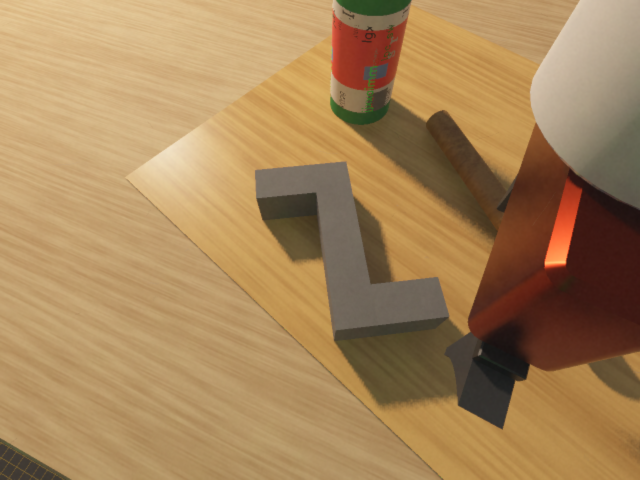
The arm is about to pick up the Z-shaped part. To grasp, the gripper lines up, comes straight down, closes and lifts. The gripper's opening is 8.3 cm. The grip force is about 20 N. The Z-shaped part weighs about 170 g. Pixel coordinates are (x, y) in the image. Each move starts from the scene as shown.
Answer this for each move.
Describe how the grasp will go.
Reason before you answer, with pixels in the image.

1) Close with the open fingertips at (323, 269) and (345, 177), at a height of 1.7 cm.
Way in: a finger hits the Z-shaped part at (340, 165).
Answer: A finger hits the Z-shaped part on the way in.

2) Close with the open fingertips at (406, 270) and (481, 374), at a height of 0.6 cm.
Way in: clear.
The fingers overlap it by 2.6 cm from their tips.
They meet a corner or a slope.
That's too steep for friction to hold.
Answer: It slips out as the fingers close.

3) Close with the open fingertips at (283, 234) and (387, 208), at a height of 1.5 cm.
Way in: clear.
The fingers overlap it by 1.7 cm from their tips.
Width at the pads: 2.8 cm
Once gripped, the pads press on it about 10° from head-on.
Weight: about 170 g
Center of mass: (340, 245), 2.1 cm horizontally from the middle of where it's gripped
The pads can hold that.
Answer: It's held firmly, and lifts cleanly.

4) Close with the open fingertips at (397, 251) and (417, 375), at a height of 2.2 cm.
Way in: clear.
The fingers overlap it by 1.0 cm from their tips.
Width at the pads: 2.6 cm
Once gripped, the pads press on it head-on.
Weight: about 170 g
Center of mass: (340, 245), 6.3 cm horizontally from the middle of where it's gripped
The pads can hold that.
Answer: It's held firmly, and lifts cleanly.

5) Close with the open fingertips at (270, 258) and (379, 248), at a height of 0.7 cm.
Way in: clear.
The fingers overlap it by 2.5 cm from their tips.
Width at the pads: 2.5 cm
Once gripped, the pads press on it head-on.
Weight: about 170 g
Center of mass: (340, 245), 0.1 cm horizontally from the middle of where it's gripped
The pads can hold that.
Answer: It's held firmly, and lifts cleanly.

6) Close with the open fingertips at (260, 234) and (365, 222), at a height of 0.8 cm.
Way in: clear.
The fingers overlap it by 2.4 cm from their tips.
Width at the pads: 2.8 cm
Once gripped, the pads press on it about 5° from head-on.
Weight: about 170 g
Center of mass: (340, 245), 2.2 cm horizontally from the middle of where it's gripped
The pads can hold that.
Answer: It's held firmly, and lifts cleanly.
